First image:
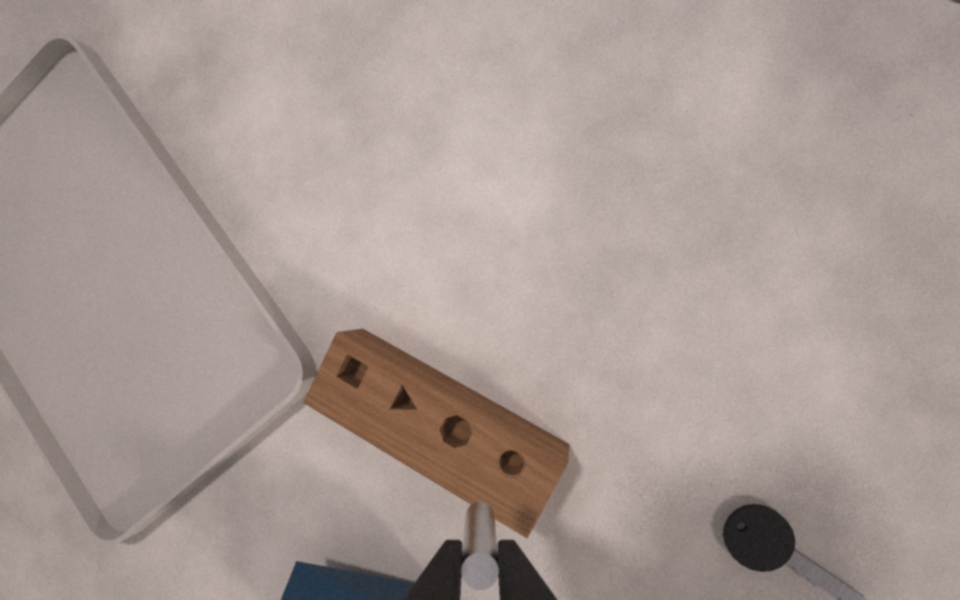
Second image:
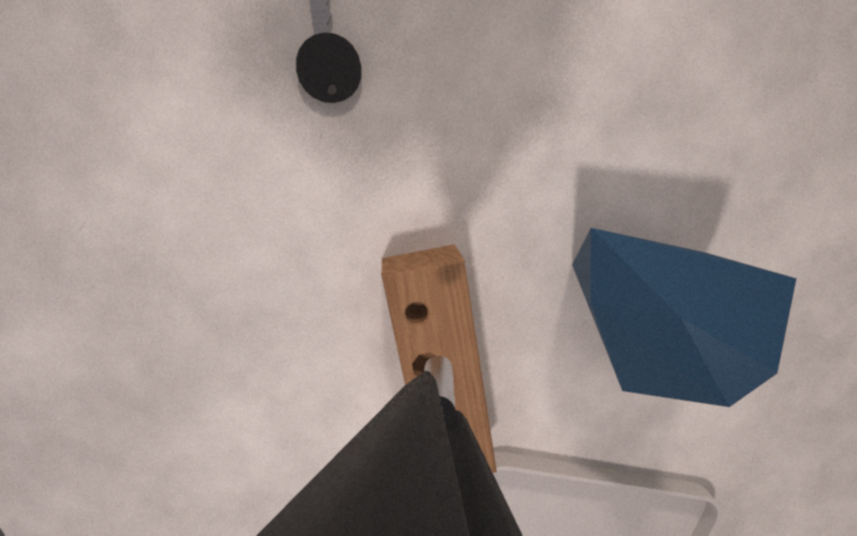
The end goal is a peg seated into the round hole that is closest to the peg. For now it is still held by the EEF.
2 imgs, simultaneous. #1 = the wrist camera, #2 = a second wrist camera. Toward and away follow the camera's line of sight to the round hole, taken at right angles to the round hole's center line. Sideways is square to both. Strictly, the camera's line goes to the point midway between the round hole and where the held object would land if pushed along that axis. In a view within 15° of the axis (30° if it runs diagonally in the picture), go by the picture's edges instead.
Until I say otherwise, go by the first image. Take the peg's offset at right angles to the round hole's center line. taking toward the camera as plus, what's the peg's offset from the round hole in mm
-4 mm

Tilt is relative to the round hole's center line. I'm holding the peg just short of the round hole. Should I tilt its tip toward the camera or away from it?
Toward the camera.

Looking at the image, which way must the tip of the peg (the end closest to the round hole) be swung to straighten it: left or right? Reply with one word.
right

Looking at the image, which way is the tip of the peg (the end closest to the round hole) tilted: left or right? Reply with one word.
left

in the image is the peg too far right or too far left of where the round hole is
too far left

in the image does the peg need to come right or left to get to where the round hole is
right
